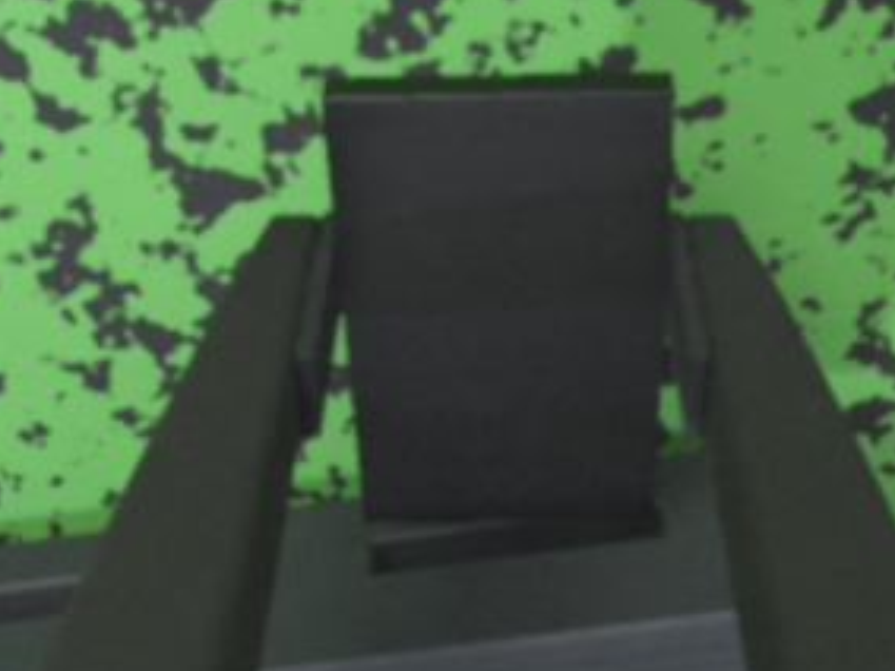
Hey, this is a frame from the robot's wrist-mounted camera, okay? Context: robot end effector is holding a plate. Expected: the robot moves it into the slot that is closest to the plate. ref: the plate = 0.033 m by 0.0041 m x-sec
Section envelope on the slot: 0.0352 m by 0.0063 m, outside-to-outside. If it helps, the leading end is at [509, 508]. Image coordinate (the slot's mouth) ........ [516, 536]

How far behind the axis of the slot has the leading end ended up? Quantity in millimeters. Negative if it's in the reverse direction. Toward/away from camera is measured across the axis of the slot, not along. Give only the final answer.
-5.1
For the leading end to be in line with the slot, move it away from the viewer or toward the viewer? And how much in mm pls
away, 5.1 mm
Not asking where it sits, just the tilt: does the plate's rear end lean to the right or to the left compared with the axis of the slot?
right
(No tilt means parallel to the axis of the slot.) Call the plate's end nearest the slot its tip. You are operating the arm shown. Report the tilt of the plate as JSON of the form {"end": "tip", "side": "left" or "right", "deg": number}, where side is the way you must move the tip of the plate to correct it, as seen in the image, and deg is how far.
{"end": "tip", "side": "right", "deg": 6}
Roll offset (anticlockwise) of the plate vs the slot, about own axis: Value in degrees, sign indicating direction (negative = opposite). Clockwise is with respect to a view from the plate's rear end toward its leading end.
-2
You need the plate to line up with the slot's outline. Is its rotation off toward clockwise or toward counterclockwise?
It's off toward clockwise.
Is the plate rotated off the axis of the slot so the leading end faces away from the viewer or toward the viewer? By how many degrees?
away, 10°
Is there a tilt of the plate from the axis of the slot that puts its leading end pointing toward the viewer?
no
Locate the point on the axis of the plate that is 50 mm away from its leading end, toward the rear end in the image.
[499, 138]
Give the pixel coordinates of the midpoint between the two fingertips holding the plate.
[502, 248]
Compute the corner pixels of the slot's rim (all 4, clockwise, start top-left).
[373, 539], [659, 501], [665, 533], [370, 571]
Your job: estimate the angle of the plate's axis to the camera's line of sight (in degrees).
45°
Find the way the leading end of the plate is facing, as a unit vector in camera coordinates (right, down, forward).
[0.02, 0.80, 0.59]
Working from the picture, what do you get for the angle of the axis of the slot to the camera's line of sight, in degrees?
53°
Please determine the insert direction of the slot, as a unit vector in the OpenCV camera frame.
[0.14, 0.88, 0.45]
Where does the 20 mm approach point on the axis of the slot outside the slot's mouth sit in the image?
[492, 396]
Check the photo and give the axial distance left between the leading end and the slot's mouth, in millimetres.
7.8 mm
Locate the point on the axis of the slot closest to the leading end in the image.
[507, 483]
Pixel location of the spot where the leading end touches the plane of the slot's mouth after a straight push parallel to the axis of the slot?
[518, 563]
